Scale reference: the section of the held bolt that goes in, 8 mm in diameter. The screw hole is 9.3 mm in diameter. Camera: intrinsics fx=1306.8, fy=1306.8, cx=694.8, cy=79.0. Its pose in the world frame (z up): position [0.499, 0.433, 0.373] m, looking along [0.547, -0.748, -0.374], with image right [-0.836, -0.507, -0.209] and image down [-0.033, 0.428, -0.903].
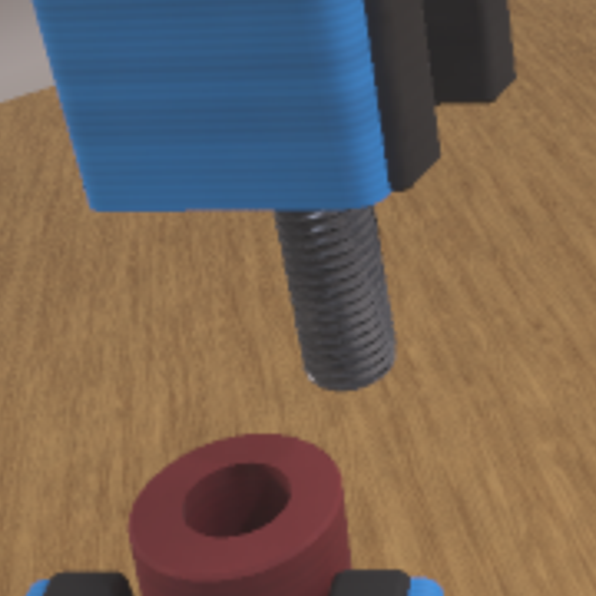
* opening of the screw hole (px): (237, 498)
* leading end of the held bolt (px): (351, 360)
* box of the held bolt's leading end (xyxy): [305, 329, 396, 393]
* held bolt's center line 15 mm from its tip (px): (327, 225)
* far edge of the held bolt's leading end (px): (345, 331)
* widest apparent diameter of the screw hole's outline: 113 px
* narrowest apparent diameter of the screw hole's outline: 70 px
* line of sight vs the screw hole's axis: 49 degrees
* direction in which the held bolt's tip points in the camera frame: [-0.01, 0.84, 0.54]
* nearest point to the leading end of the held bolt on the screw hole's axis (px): (218, 376)
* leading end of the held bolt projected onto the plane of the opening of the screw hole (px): (363, 481)
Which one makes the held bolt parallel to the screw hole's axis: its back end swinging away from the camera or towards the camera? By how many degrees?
away, 7 degrees
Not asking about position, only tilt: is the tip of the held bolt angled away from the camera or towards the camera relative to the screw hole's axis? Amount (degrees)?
away, 7 degrees
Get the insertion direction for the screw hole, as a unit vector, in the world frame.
[0.23, 0.09, -0.97]
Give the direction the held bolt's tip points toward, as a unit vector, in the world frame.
[0.28, -0.04, -0.96]
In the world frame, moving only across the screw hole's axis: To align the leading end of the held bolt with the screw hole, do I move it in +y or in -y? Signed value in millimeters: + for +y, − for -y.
+7.6
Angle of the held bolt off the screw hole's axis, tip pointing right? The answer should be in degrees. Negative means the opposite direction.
+3
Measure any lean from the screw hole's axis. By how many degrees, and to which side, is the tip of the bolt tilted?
3° to the right
